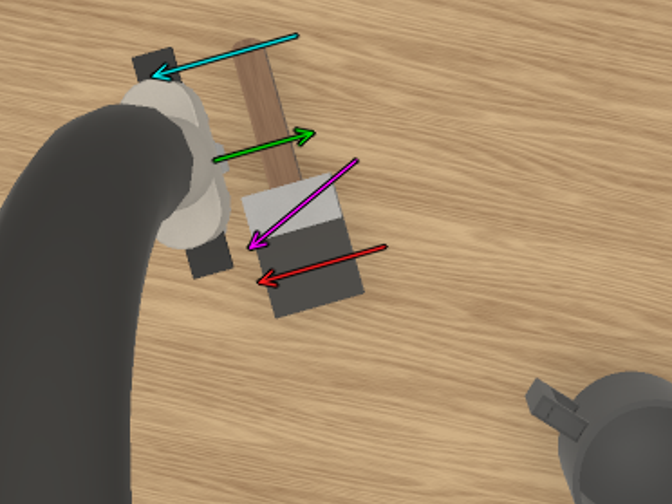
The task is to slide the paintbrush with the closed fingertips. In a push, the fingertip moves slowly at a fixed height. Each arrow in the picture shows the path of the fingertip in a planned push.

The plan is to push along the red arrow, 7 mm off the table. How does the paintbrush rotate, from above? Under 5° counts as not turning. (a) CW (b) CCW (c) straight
a

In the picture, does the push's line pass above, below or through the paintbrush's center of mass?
Below it

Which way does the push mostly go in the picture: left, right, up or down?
left

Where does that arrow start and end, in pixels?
From (384, 246) to (260, 282)
